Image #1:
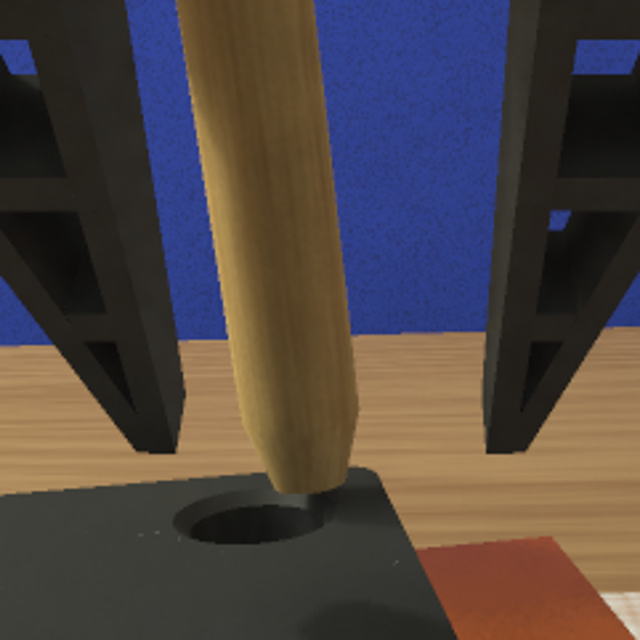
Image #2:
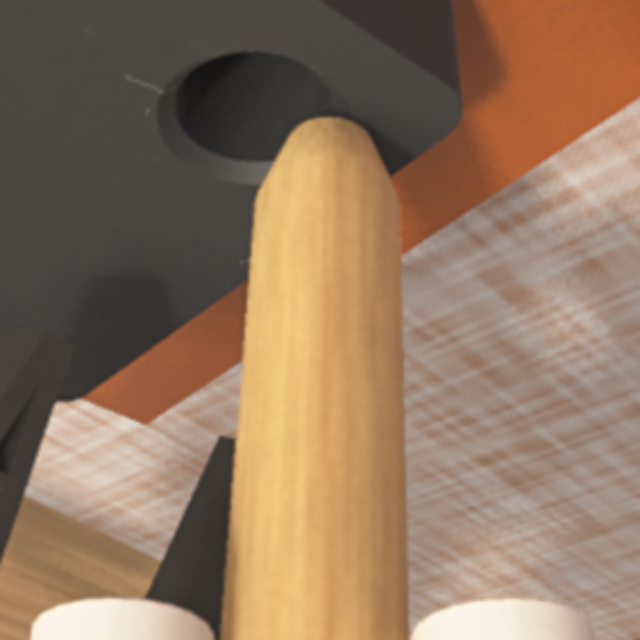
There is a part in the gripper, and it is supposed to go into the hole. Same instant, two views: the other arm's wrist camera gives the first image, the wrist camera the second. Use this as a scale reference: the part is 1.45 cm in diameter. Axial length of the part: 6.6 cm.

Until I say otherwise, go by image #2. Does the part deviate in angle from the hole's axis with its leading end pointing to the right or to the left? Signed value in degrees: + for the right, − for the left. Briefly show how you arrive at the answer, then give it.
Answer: Leading end at (329, 149)
50 mm back along its center line: (316, 597)
If it were straight, that would be at (334, 612)
The difference has a component of 19.4 px to the left
At about 12.62 px/mm, that's 19.4 / 12.62 = 1.5 mm
Its tail end leans asin(1.5 / 50) = 2° that way, so its leading end points to the right
Answer: 2

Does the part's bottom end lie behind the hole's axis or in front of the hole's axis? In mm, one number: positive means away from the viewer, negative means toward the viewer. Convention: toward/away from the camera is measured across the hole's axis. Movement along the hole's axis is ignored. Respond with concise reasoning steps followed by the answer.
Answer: Image #2: leading end at (329, 149), hole at (253, 121)
Image #1: leading end at (309, 482), hole at (255, 514)
Let g be the gap along the axis, d the offset away from image #2's camera, and s the offset to the right in image #2
s ≈ 7.9 mm
In image #2 it looks 2.5 mm out along the axis: 0.73 g + 0.69 d - 0.03 s = 2.5
In image #1 it looks 3.4 mm out along the axis: 0.94 g - 0.25 d + 0.22 s = 3.4
Solving: g = 2.2 mm, d = 1.6 mm
Answer: 1.6

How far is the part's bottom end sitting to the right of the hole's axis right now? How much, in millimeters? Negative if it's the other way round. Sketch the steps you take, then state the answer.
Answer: Leading end at (329, 149), hole at (253, 121)
Gap along the axis ≈ 2.2 mm
Pushed straight in, it lands at (329, 133)
Its miss has a component of 76.0 px to the right
Scale that way ≈ 9.57 px/mm
Offset = 76.0 / 9.57 = 7.9 mm
Answer: 7.9

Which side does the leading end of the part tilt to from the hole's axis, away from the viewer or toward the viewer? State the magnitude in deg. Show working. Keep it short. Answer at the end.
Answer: Leading end at (329, 149)
50 mm back along its center line: (316, 597)
If it were straight, that would be at (334, 612)
The difference has a component of 13.4 px toward the viewer
At about 5.09 px/mm, that's 13.4 / 5.09 = 2.6 mm
Its tail end leans asin(2.6 / 50) = 3° that way, so its leading end points away from the viewer
Answer: away, 3°

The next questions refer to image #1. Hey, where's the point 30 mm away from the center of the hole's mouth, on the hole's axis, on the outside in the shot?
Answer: (231, 260)

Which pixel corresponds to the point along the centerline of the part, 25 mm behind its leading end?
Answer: (282, 277)

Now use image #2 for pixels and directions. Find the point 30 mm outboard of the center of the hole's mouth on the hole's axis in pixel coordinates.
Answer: (244, 365)

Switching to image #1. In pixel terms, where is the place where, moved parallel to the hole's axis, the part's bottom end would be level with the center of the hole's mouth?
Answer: (311, 499)

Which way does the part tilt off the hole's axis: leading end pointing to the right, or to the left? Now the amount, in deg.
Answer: right, 3°

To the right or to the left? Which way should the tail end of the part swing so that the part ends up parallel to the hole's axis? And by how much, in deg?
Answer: right, 3°
